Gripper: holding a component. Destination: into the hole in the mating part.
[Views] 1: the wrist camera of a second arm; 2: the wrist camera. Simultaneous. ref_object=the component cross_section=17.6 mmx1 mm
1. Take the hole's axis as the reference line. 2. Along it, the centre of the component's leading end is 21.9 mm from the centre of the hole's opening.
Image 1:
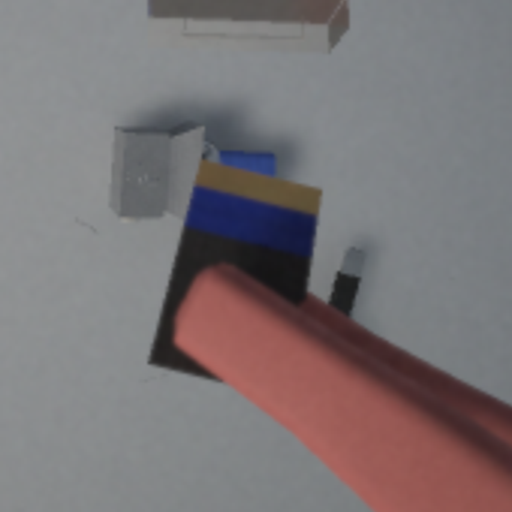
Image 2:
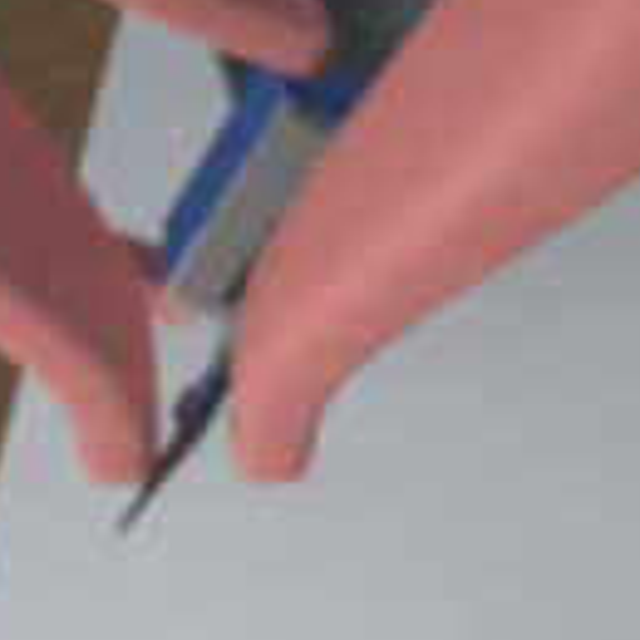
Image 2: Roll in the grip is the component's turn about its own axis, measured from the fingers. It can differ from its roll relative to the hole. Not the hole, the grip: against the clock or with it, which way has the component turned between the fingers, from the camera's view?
with
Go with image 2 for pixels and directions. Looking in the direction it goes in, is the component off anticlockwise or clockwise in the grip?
clockwise
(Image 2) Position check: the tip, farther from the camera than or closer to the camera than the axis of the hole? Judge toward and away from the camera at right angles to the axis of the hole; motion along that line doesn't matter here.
closer
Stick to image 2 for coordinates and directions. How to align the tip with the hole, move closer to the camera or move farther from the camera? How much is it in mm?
3.9 mm farther
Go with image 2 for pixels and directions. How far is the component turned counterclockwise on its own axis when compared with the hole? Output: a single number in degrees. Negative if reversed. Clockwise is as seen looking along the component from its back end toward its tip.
0
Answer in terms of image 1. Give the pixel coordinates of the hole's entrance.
(244, 37)
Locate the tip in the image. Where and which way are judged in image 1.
(261, 175)
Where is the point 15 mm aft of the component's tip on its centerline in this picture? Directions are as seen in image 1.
(240, 279)
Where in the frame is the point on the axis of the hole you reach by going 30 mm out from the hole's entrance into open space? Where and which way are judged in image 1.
(245, 237)
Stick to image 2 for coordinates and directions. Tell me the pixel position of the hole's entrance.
(269, 245)
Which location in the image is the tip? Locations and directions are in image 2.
(254, 320)
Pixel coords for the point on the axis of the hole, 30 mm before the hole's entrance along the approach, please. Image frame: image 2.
(284, 393)
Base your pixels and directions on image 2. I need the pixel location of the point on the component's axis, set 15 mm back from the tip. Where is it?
(203, 406)
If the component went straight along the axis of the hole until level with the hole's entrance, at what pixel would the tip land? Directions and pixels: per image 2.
(246, 218)
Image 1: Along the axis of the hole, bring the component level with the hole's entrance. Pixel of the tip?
(259, 28)
